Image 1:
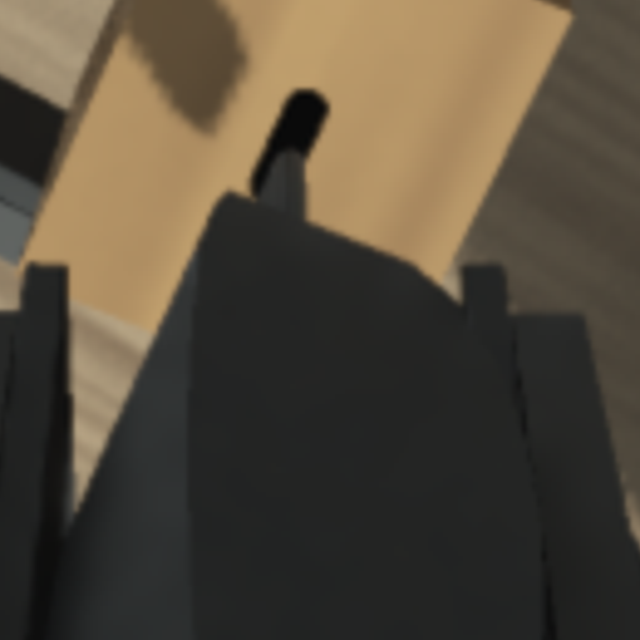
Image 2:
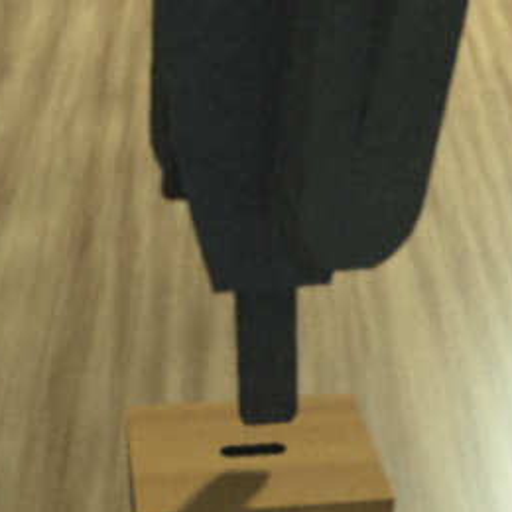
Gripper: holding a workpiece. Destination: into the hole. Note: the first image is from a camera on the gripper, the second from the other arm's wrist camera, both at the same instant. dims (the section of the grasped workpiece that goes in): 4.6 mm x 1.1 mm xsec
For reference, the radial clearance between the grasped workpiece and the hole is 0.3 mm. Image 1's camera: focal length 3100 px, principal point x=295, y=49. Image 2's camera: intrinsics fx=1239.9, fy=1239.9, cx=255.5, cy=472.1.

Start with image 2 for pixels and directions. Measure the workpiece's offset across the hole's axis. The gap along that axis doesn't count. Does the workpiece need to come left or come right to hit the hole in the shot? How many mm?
Left, 1 mm
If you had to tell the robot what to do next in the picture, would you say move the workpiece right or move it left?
I'd say move it left.
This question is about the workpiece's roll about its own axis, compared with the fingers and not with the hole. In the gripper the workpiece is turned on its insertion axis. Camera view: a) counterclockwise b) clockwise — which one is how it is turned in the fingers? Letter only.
b
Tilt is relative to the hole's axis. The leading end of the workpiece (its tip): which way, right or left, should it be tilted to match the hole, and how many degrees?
Left, 2°
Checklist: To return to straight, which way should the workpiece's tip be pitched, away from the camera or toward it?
The tip should be pitched 2° away from the camera.
